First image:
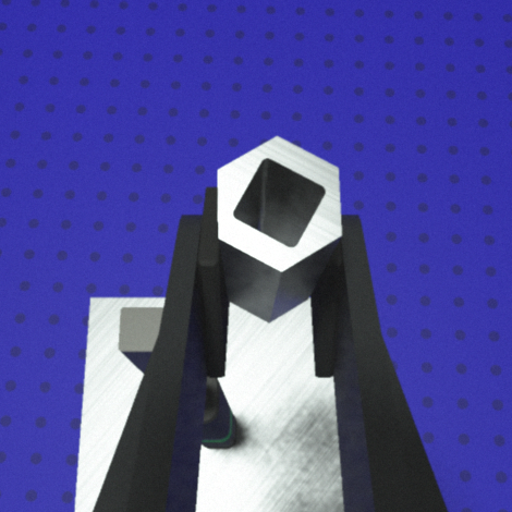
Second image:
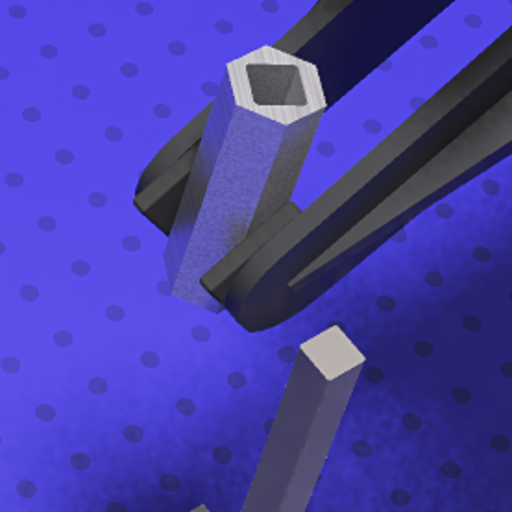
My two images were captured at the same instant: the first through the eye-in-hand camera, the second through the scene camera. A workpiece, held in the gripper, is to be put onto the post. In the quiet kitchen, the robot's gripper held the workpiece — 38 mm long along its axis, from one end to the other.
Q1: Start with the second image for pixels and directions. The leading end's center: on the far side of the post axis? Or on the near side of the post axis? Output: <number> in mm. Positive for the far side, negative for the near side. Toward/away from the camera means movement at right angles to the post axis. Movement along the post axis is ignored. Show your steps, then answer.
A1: The second image: leading end at (207, 276), post at (332, 352)
The first image: leading end at (267, 278), post at (141, 329)
Let g be the gap along the axis, d the offset away from the second image's camera, and s the offset to the right in the second image
s ≈ -18.6 mm
In the second image it looks 3.7 mm out along the axis: 0.57 g + 0.82 d + 0.04 s = 3.7
In the first image it looks -4.9 mm out along the axis: 0.28 g - 0.96 d + 0.03 s = -4.9
Solving: g = 0.9 mm, d = 4.8 mm
Final answer: 4.8
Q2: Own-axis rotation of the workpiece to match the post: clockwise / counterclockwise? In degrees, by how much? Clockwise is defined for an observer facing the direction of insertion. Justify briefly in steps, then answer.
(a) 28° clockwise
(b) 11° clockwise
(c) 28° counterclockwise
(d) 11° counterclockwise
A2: Across its leading end, its midline runs from (166, 276) to (249, 276)
Matched to the post, that would run from (174, 292) to (240, 260)
So it's rolled about 28° clockwise
Final answer: c
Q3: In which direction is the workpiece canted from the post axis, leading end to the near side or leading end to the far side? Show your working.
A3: Leading end at (207, 276)
30 mm back along its center line: (261, 125)
If it were straight, that would be at (247, 140)
The difference has a component of 19.3 px to the far side
At about 6.39 px/mm, that's 19.3 / 6.39 = 3.0 mm
Its back end leans asin(3.0 / 30) = 6° that way, so its leading end points to the near side
Final answer: near side
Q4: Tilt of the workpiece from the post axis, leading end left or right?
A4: left
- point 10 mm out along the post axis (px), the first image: (128, 311)
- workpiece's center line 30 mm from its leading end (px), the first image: (276, 223)
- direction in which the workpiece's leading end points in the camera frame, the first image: [-0.03, 0.19, 0.98]
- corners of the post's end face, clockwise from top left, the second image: (298, 345), (336, 324), (366, 359), (328, 381)
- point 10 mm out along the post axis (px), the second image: (348, 311)
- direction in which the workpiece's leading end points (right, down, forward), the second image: [-0.15, 0.62, 0.77]
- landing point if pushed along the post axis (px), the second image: (206, 279)
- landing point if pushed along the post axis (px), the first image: (267, 279)
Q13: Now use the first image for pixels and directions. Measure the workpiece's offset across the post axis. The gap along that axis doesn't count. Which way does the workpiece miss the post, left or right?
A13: right
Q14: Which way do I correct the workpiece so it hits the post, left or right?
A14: left
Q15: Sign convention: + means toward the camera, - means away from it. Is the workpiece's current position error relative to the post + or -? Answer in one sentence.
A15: The error is -.
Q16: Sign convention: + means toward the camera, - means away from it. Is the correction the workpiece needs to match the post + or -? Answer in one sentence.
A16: The correction is +.
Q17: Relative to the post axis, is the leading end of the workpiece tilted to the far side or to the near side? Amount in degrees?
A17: far side, 6°
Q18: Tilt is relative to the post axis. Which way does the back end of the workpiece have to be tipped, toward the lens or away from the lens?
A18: Away from the lens
